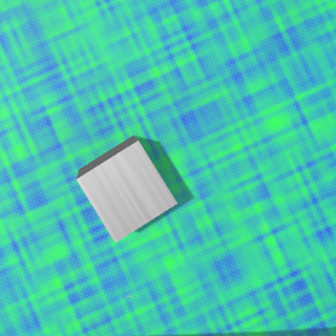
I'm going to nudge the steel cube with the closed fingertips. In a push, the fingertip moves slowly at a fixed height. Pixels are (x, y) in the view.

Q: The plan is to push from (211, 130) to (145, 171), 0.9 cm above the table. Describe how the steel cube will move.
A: It slides along with almost no turn.
